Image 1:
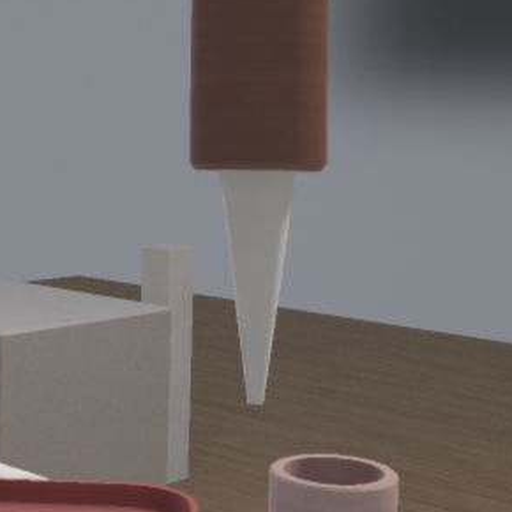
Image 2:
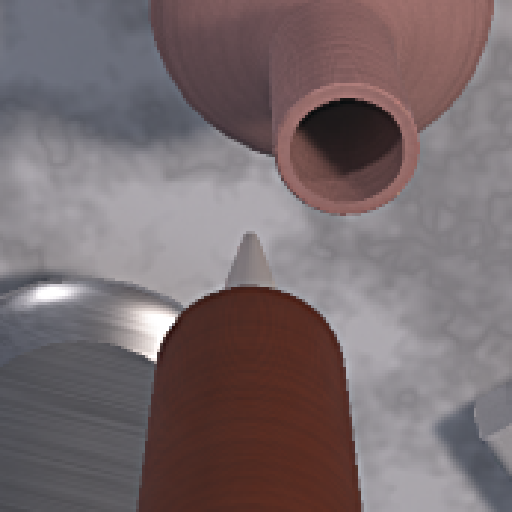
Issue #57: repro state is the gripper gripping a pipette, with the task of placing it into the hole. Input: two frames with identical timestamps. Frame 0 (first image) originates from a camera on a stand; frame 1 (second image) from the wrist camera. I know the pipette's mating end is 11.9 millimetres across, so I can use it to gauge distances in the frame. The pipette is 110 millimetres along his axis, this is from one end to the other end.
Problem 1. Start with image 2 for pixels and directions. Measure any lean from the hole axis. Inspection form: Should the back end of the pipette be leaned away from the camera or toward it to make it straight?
The back end should be leaned 4° away from the camera.
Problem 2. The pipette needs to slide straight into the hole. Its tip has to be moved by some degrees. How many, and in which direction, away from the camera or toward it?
4 degrees, toward the camera.
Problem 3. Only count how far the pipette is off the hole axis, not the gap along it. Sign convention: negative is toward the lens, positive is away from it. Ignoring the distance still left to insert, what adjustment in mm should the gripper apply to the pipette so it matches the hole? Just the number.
-6.1
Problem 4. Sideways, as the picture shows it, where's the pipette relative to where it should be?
Too far left
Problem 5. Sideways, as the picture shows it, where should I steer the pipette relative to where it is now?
Further right
